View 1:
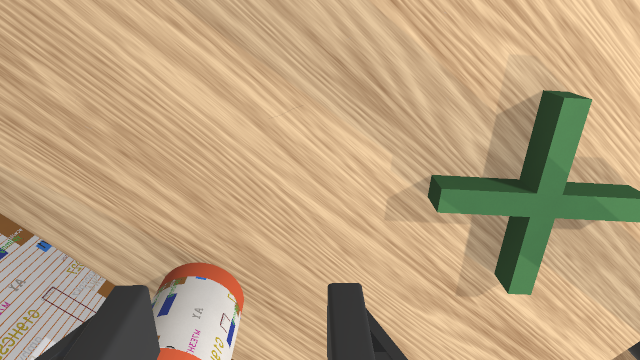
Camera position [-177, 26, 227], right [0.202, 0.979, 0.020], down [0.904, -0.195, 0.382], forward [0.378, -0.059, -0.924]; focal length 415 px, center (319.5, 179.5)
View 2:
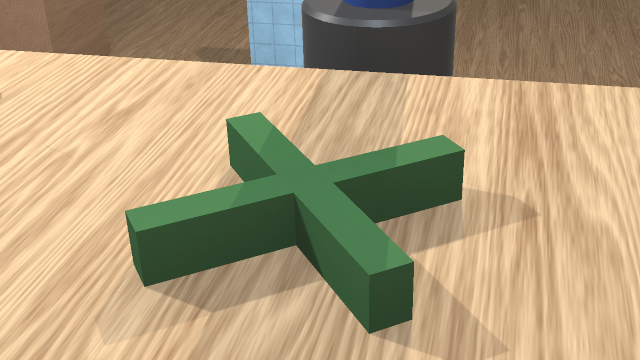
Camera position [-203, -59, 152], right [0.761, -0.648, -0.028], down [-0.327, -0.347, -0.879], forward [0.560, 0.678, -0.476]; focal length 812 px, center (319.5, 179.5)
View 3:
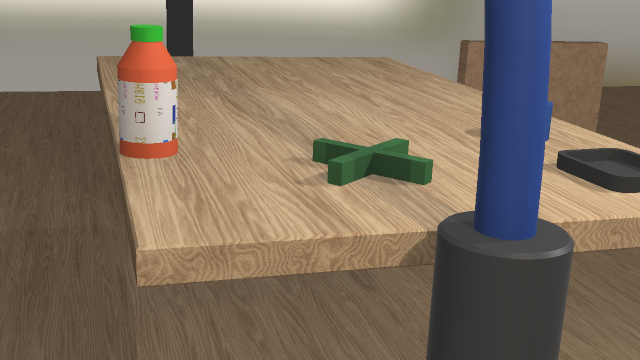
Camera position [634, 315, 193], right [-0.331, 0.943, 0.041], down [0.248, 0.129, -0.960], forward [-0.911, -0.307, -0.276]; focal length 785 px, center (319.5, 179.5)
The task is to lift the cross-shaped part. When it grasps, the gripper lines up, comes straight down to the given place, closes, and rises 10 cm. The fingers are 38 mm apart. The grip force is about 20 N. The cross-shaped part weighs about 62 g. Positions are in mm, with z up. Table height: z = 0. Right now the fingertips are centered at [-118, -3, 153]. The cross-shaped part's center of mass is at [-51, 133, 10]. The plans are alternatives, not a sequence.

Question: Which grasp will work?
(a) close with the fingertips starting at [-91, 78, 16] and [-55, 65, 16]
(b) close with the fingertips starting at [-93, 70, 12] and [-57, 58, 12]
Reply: (a)

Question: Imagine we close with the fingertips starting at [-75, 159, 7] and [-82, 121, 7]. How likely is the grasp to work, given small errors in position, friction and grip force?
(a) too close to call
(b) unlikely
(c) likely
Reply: c

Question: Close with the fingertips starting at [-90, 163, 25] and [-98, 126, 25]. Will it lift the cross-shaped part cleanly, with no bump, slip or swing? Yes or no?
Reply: No

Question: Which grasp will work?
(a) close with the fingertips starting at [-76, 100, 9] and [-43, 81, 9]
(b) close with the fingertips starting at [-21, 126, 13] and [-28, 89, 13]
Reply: (a)

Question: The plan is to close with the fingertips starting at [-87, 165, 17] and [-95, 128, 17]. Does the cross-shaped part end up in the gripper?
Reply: Yes

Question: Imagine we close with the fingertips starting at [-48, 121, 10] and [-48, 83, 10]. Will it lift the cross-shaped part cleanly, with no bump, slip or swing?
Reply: No.
